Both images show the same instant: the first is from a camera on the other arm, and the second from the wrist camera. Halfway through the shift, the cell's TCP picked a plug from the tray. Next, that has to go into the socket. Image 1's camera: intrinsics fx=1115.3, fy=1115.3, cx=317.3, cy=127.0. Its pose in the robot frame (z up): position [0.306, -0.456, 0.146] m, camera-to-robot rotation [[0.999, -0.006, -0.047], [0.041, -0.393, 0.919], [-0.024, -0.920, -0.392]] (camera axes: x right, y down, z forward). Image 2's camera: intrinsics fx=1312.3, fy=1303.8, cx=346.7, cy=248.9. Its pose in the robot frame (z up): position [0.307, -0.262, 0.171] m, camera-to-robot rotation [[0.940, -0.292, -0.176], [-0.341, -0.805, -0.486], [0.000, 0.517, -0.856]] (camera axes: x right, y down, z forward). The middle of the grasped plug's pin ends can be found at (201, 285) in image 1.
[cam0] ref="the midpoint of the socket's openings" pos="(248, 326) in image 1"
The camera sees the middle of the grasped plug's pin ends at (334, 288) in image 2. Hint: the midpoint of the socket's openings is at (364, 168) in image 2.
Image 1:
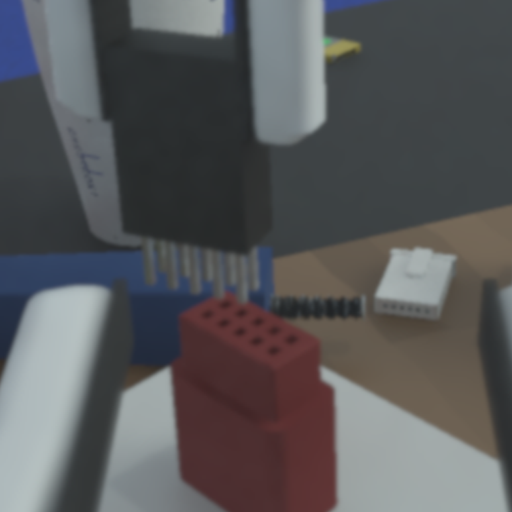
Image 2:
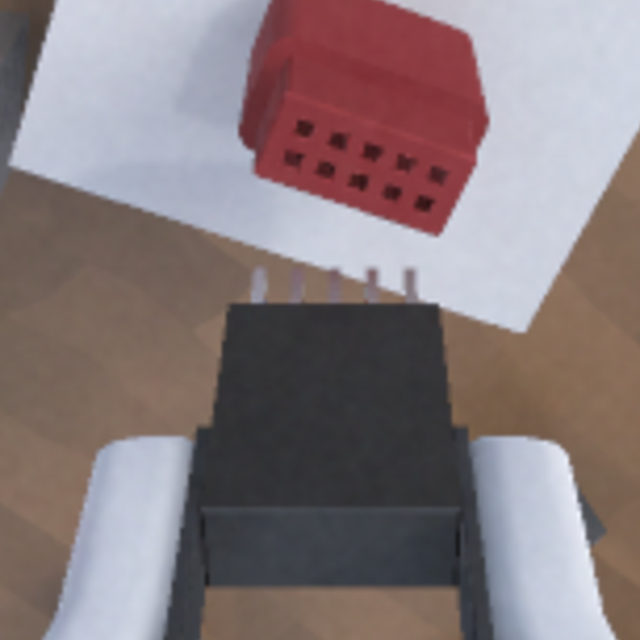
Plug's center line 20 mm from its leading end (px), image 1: (191, 152)
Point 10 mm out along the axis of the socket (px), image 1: (244, 266)
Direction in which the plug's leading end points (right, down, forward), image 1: [0.02, 0.92, 0.39]
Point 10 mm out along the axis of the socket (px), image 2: (365, 218)
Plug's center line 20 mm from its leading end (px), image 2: (333, 421)
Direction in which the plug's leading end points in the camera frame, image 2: [0.00, -0.52, 0.86]
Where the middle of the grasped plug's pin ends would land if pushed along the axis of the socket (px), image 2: (335, 233)
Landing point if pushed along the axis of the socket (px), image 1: (206, 349)
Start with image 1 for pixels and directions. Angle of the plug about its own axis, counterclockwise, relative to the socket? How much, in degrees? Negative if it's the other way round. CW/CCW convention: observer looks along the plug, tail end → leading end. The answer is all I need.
21.3
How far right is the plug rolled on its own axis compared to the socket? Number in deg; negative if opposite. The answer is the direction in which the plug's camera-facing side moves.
21.3
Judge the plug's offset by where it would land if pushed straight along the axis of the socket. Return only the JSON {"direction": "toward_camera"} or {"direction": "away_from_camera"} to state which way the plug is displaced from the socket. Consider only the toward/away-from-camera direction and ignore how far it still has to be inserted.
{"direction": "toward_camera"}
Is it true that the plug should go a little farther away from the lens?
Yes
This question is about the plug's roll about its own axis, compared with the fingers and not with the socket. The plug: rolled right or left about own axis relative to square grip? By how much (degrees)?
0.0°
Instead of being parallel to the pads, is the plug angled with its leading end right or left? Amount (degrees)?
0.0°
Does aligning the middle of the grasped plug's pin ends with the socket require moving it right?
Yes
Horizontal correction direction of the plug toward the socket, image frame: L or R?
R
